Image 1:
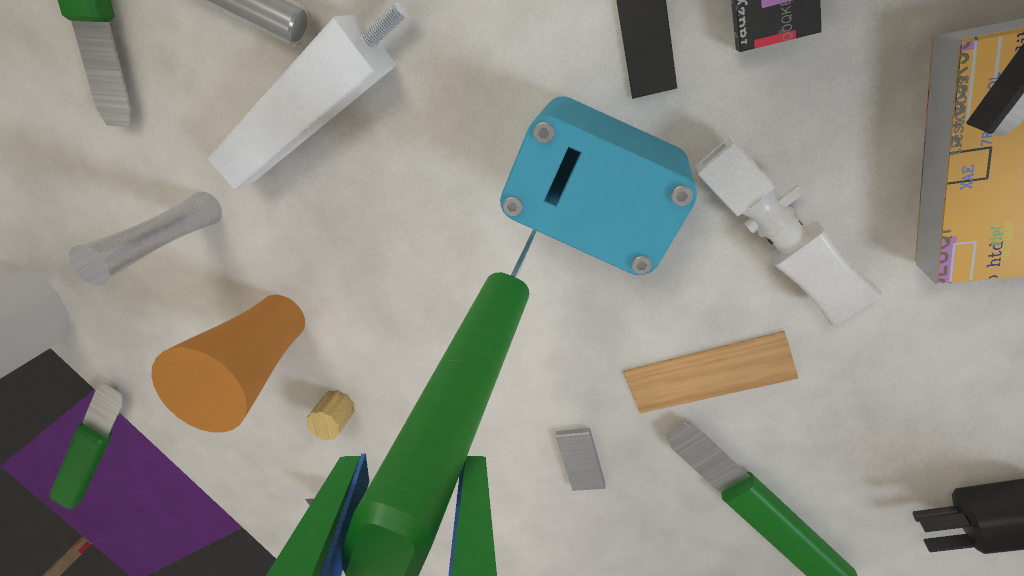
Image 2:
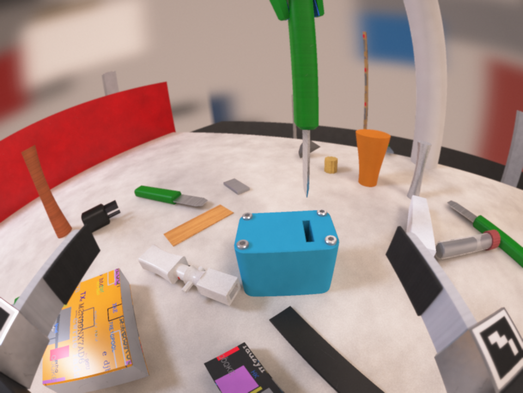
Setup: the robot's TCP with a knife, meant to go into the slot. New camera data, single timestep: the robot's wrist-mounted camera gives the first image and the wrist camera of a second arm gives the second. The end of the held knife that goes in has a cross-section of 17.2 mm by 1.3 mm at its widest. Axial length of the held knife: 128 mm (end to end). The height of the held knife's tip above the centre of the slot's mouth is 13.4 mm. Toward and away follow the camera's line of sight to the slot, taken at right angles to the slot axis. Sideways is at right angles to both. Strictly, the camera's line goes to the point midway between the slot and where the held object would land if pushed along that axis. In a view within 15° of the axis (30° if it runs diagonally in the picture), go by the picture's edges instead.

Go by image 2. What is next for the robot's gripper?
Shift the knife 2.5 mm to the right and 21.1 mm toward the viewer. Then guide it straight in.
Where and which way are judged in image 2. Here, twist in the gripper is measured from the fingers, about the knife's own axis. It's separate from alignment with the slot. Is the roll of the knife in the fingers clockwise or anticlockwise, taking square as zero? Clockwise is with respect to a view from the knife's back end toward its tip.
clockwise
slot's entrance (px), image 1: (561, 177)
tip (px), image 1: (529, 244)
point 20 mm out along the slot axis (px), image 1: (554, 195)
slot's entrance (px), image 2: (308, 230)
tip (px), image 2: (305, 193)
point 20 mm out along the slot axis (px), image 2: (309, 201)
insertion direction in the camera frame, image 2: [0.09, 0.86, 0.51]
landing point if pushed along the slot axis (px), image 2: (305, 210)
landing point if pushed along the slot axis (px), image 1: (535, 230)
